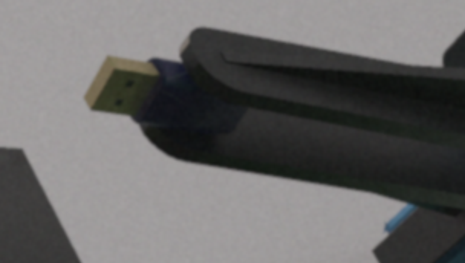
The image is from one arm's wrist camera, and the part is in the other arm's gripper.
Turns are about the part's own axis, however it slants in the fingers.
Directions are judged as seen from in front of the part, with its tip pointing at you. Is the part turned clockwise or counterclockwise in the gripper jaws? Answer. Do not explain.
counterclockwise
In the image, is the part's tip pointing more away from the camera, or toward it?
toward
